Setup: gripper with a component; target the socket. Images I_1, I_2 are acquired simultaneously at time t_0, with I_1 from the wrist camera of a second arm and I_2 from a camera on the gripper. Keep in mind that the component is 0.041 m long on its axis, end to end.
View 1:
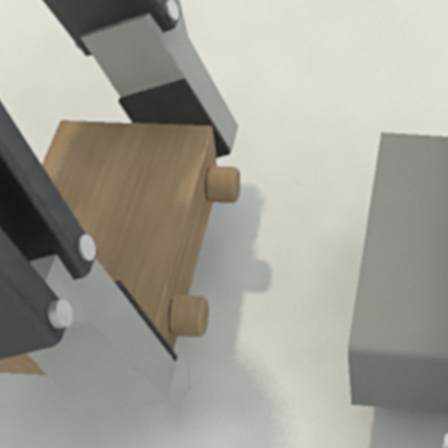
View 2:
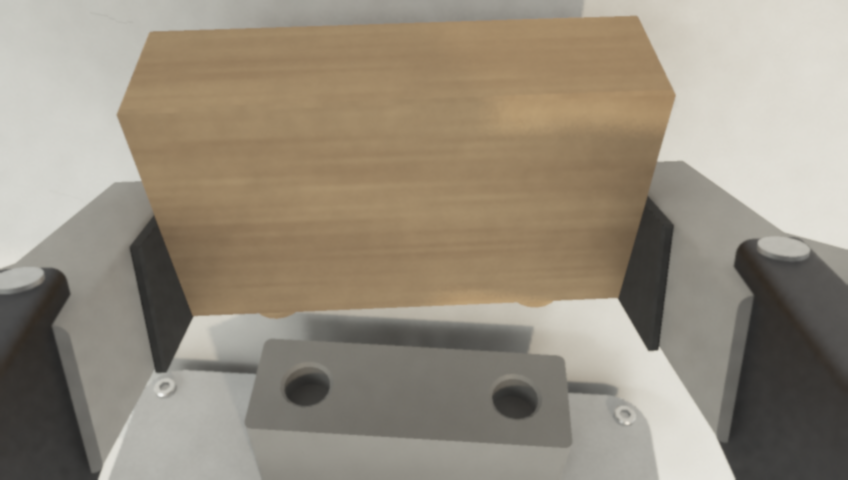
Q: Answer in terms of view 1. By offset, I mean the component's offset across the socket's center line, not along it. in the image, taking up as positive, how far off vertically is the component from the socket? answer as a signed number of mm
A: +0.8 mm

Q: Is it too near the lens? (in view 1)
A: Yes

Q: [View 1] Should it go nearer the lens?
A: No
